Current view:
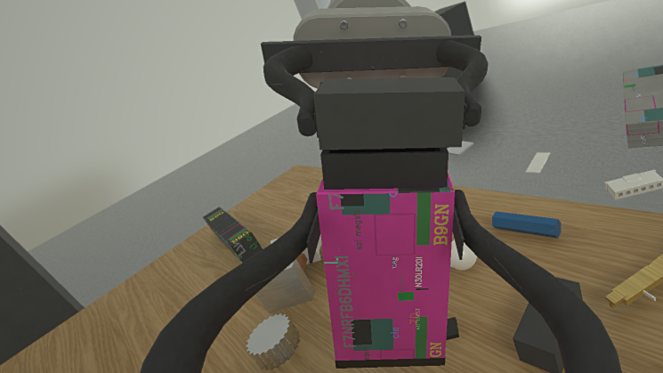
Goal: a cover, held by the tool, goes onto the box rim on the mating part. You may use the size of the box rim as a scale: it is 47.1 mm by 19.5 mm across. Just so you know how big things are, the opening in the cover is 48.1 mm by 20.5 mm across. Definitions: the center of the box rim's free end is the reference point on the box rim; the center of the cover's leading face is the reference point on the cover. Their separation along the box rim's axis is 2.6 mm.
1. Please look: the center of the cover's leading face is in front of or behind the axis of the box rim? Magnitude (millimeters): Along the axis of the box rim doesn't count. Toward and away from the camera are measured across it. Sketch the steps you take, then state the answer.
Leading end at (391, 137), box rim at (385, 143)
Gap along the axis ≈ 2.6 mm
Pushed straight on, it lands at (391, 143)
Its miss has a component of 0.1 px away from the viewer
Scale that way ≈ 0.93 px/mm
Offset = 0.1 / 0.93 = 0.1 mm
Answer: 0.1 mm behind

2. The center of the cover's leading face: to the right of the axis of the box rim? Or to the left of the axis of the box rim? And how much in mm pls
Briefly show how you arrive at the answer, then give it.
Leading end at (391, 137), box rim at (385, 143)
Gap along the axis ≈ 2.6 mm
Pushed straight on, it lands at (391, 143)
Its miss has a component of 6.0 px to the right
Scale that way ≈ 2.55 px/mm
Offset = 6.0 / 2.55 = 2.4 mm
Answer: 2.4 mm right

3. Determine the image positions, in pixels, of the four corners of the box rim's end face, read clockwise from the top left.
(329, 136), (441, 134), (448, 152), (320, 154)

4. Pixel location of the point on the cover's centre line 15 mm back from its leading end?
(390, 99)

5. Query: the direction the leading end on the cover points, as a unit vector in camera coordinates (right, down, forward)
[0.01, 0.92, 0.40]

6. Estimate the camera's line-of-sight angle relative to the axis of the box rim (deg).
69

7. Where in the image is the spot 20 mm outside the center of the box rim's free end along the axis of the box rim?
(383, 93)

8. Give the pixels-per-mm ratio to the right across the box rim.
2.5

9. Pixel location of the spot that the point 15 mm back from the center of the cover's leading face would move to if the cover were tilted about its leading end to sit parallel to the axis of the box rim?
(390, 99)

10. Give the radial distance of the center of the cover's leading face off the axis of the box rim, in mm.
2.3
